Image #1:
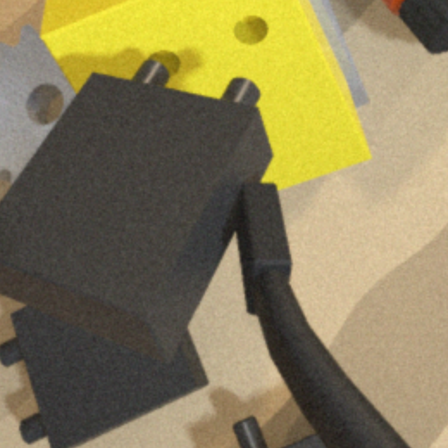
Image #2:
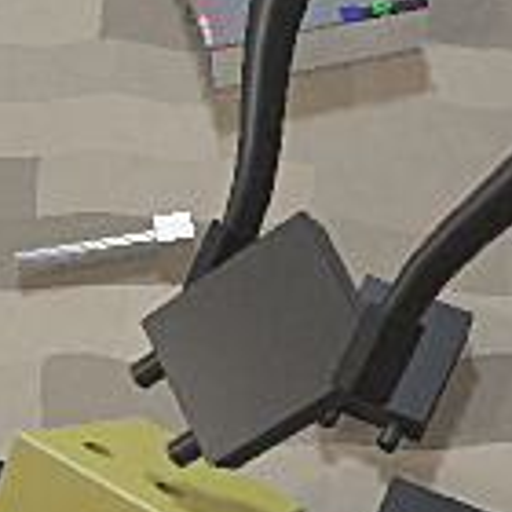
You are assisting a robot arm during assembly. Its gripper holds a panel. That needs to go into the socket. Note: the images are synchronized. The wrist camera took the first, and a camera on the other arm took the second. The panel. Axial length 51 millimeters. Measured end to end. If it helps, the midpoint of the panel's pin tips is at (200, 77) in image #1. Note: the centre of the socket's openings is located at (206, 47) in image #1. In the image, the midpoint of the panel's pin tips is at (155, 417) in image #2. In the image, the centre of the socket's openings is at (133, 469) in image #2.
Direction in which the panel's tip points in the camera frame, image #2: [-0.81, 0.47, 0.34]
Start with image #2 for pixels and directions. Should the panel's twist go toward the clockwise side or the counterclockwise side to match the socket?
counterclockwise
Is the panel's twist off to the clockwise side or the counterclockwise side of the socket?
clockwise
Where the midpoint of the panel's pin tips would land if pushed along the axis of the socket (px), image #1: (196, 37)
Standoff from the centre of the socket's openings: 13.8 mm
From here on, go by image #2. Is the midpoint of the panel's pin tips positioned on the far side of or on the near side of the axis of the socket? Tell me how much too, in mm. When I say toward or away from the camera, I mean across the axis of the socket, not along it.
Near side, 3.3 mm
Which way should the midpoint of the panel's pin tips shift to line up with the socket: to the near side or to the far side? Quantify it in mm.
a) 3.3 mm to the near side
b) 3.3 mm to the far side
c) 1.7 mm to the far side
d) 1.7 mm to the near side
b
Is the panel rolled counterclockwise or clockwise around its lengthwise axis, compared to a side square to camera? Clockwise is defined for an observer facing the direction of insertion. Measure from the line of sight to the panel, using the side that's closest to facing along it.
Clockwise
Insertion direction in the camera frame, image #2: [-0.41, 0.87, 0.28]
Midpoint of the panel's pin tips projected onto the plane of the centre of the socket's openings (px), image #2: (131, 473)
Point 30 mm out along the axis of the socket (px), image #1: (218, 143)
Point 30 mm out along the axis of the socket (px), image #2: (186, 347)
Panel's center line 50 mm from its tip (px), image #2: (348, 292)
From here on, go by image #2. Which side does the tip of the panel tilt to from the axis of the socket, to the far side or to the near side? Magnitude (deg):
Far side, 12°
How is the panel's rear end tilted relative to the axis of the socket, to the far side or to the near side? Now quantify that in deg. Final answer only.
Near side, 12°
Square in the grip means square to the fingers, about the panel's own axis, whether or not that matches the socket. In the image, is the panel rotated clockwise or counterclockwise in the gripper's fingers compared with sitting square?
counterclockwise
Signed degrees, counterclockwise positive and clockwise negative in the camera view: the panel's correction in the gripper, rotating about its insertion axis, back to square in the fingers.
-21°
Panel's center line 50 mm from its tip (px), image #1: (65, 300)
